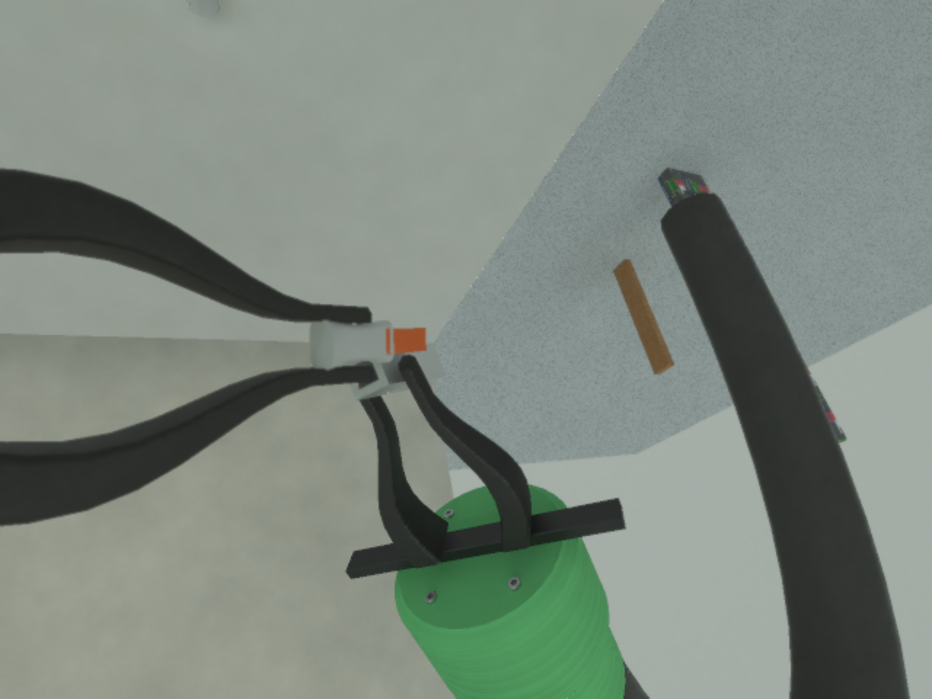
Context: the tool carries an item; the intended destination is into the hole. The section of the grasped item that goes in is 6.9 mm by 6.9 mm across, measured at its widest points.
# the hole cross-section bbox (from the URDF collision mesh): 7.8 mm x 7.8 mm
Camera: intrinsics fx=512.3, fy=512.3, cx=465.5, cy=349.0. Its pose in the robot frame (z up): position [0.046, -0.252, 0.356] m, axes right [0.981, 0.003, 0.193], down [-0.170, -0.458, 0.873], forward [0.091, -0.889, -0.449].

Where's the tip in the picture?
(416, 339)

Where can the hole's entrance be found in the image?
(364, 373)

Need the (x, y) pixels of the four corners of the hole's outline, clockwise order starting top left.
(350, 366), (369, 357), (378, 379), (359, 388)

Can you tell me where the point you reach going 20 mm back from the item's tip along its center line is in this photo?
(375, 341)

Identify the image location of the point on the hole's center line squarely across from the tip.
(358, 373)

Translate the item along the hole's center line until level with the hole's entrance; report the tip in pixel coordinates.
(421, 339)

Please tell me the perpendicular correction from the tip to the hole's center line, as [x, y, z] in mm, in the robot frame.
[-20.1, -12.1, 2.1]

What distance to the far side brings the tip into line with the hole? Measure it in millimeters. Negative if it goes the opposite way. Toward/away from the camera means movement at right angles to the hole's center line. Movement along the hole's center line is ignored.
+22

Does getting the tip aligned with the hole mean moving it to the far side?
Yes

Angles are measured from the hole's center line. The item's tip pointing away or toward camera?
toward

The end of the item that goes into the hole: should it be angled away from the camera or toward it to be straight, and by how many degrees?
Away from the camera, 6.0°

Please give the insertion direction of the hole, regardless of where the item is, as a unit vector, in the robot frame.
[0.45, -0.81, -0.37]

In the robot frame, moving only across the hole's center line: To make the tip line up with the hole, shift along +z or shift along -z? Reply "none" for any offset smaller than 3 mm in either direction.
none

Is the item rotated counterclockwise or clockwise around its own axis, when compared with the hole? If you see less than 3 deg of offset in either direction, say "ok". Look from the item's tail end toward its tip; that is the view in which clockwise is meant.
Clockwise

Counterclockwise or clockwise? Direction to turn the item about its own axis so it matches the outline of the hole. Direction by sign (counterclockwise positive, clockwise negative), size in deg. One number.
+24.1

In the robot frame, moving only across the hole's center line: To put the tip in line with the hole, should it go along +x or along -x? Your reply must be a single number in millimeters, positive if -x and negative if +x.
+20

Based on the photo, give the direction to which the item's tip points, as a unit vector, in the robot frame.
[0.55, -0.76, -0.35]

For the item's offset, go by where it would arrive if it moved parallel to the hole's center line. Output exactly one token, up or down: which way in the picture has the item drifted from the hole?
up

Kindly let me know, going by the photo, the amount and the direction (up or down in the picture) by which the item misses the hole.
Up, 9 mm
